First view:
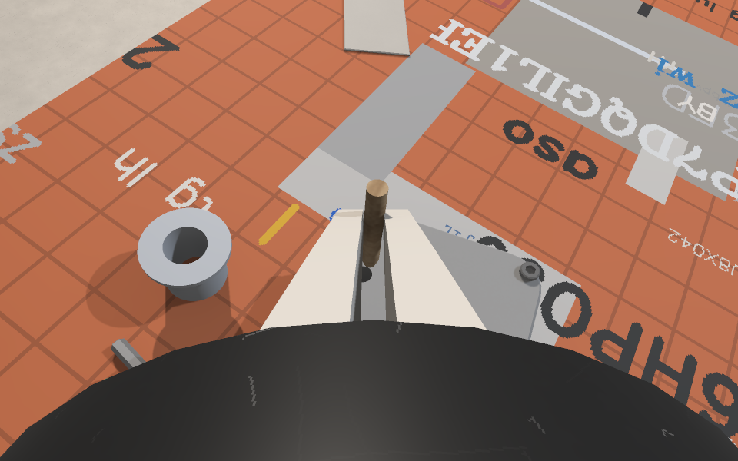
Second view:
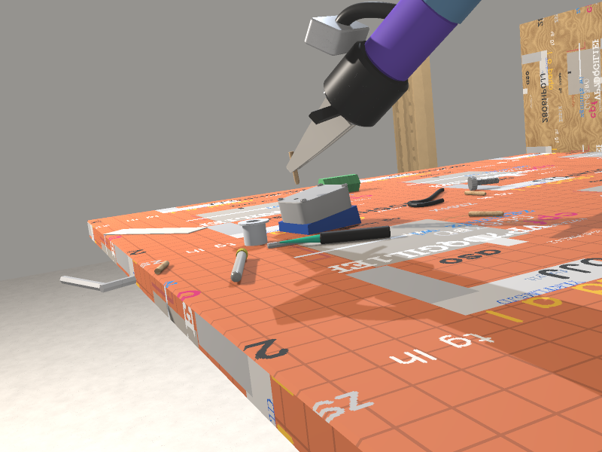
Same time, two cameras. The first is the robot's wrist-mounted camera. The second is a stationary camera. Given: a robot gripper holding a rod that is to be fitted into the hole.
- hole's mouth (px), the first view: (363, 274)
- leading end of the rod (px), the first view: (369, 262)
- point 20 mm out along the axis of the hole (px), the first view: (361, 240)
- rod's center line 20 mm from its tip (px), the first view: (373, 223)
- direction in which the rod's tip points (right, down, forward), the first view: [-0.06, 0.56, 0.83]
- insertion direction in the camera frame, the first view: [0.00, 0.56, 0.83]
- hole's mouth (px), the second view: (296, 198)
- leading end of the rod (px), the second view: (297, 184)
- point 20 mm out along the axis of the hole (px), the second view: (291, 180)
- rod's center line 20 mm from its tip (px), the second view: (293, 165)
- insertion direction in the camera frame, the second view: [0.23, 0.95, 0.23]
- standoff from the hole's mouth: 15.0 mm
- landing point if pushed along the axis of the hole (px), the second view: (300, 197)
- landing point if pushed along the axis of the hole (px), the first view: (369, 286)
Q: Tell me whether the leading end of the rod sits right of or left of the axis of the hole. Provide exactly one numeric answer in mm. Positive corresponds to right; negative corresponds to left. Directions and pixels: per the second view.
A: 5.0
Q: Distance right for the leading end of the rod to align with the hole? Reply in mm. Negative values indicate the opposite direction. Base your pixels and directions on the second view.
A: -5.0
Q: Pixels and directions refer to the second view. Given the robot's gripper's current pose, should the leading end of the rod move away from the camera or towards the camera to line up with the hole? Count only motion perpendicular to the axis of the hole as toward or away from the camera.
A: away
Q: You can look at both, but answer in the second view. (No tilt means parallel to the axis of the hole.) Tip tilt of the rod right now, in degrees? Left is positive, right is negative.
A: +1.8°
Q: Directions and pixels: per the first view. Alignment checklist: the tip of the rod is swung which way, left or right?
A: left
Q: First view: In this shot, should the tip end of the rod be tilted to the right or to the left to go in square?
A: It should be tilted to the right.
